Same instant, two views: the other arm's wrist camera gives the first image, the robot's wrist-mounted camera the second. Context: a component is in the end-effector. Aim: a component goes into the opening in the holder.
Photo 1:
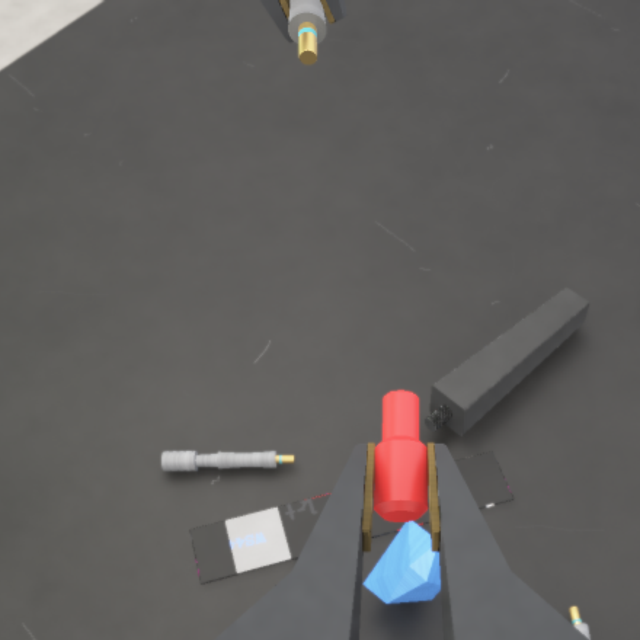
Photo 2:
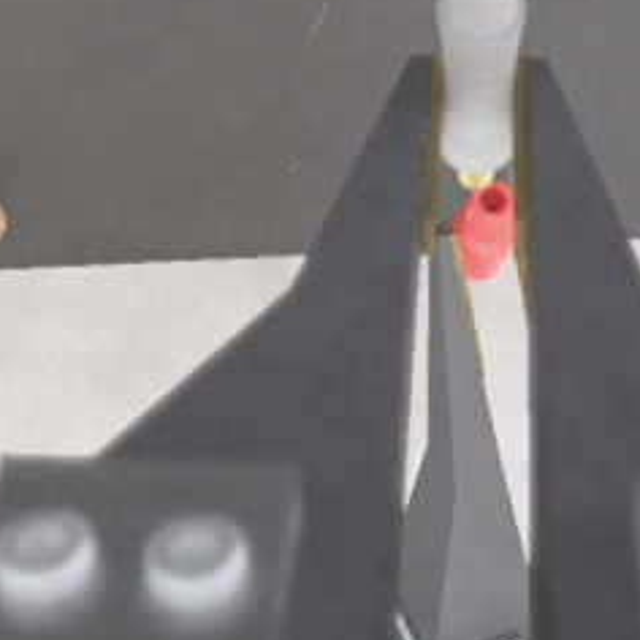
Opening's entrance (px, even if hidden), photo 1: (400, 397)
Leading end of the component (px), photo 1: (308, 57)
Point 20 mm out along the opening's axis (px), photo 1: (400, 308)
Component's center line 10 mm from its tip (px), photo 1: (307, 24)
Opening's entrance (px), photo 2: (493, 200)
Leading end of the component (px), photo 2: (475, 174)
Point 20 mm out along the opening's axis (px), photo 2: (509, 146)
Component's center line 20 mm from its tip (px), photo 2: (478, 85)
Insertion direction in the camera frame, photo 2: [-0.10, 0.46, 0.88]
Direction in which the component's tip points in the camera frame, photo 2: [-0.01, 0.49, 0.87]
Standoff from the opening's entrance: 67.2 mm
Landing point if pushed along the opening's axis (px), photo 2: (427, 358)
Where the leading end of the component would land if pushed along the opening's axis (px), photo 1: (291, 348)

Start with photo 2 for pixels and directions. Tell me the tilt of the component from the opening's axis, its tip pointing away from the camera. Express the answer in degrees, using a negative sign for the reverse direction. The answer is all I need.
0

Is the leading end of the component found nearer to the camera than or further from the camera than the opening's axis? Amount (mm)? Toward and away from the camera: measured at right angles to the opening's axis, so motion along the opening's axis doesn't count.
Nearer, 26.8 mm

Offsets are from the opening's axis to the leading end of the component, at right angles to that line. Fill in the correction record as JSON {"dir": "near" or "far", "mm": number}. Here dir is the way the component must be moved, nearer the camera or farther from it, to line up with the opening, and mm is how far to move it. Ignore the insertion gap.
{"dir": "far", "mm": 26.8}

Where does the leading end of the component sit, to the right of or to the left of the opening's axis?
Left

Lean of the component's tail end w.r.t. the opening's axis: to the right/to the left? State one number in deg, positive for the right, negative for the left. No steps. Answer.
-5

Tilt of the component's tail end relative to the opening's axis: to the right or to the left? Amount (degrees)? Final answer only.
Left, 5 deg
